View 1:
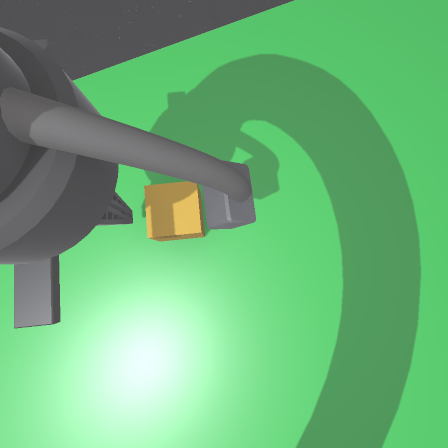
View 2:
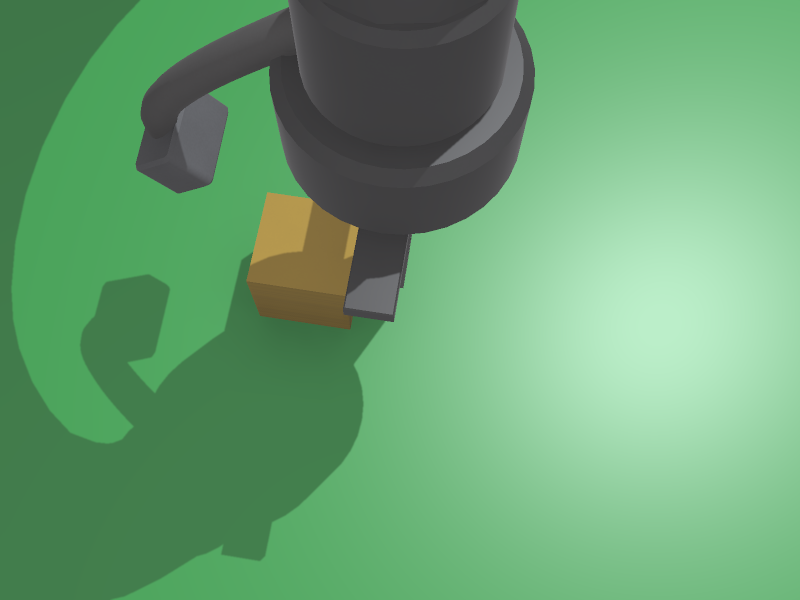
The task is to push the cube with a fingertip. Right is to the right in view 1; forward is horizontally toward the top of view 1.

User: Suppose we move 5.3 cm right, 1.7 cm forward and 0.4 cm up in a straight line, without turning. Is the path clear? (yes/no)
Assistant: no
